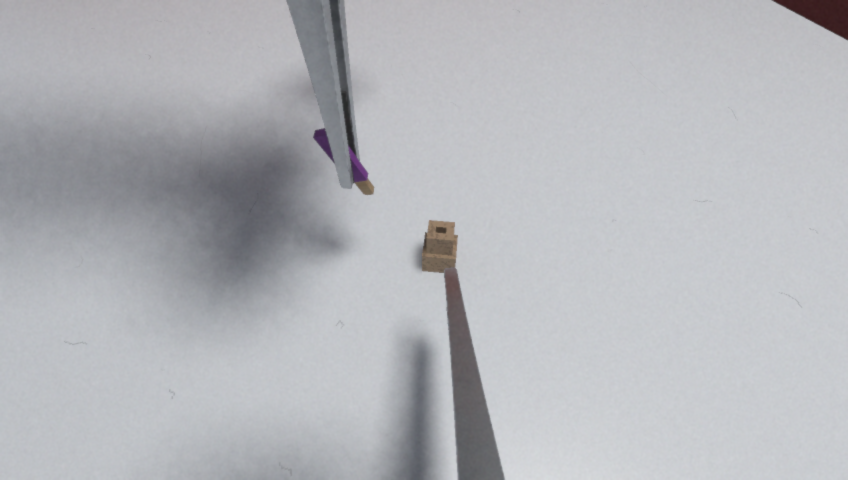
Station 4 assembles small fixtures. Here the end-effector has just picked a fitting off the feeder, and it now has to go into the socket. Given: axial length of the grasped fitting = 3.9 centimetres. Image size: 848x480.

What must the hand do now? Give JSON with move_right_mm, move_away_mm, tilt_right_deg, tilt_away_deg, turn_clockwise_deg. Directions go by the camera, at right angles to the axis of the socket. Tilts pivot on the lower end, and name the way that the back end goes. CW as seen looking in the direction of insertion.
{"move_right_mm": 30.7, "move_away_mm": -4.6, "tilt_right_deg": 20, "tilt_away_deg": 8, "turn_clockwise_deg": 0}

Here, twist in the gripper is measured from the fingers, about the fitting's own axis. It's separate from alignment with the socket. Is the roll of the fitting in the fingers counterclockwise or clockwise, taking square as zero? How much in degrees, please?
Hard to tell from this view: somewhere between 14° clockwise and 17° counterclockwise. I'd look again from closer, or from another side.
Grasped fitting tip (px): [370, 193]
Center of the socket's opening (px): [441, 230]
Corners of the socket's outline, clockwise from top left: [436, 226], [446, 227], [446, 233], [435, 232]
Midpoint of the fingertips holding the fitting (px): [351, 175]
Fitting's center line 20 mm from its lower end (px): [348, 164]
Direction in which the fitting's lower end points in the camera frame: [0.33, 0.47, 0.82]

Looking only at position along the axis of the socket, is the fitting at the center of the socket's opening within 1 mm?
No
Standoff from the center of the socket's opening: 22 mm
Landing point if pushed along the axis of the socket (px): [375, 225]
